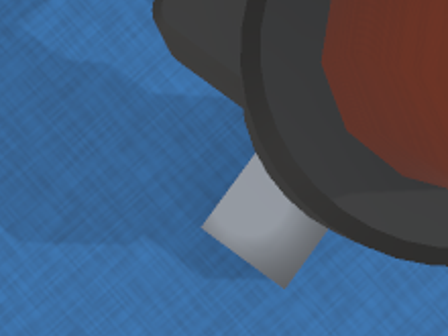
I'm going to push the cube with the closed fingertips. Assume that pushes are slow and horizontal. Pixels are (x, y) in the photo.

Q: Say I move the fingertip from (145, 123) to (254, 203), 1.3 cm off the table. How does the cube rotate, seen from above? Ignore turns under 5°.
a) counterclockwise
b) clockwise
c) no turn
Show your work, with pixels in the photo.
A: In the photo, it goes mostly right.
The center of mass is at (271, 215).
The push's line passes through the center of mass.
Pushing right, through the center of mass, slides it with almost no turn.
Answer: c
